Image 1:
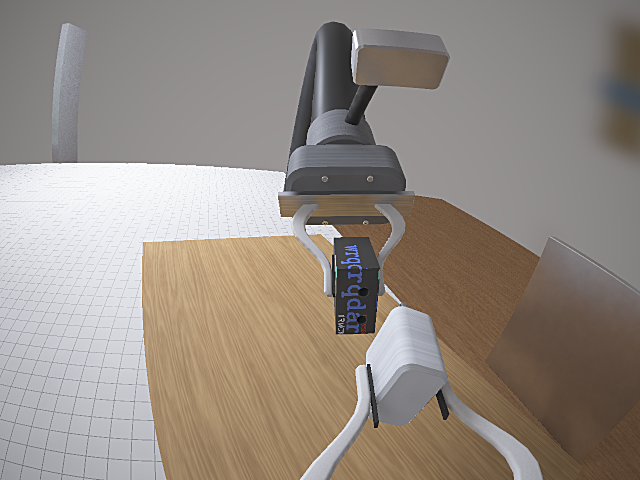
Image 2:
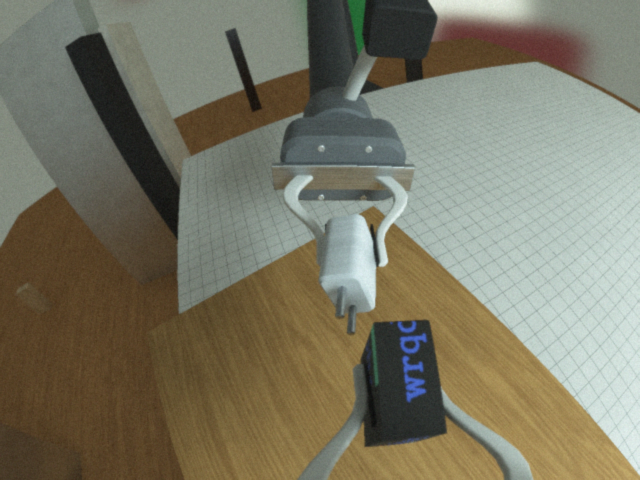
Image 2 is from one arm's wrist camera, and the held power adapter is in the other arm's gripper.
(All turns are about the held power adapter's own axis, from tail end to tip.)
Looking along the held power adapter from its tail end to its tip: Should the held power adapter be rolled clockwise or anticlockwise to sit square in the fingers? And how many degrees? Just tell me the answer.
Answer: anticlockwise, 21 degrees
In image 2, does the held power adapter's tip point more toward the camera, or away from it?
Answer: toward
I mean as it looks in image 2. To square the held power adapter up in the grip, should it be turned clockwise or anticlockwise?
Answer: clockwise
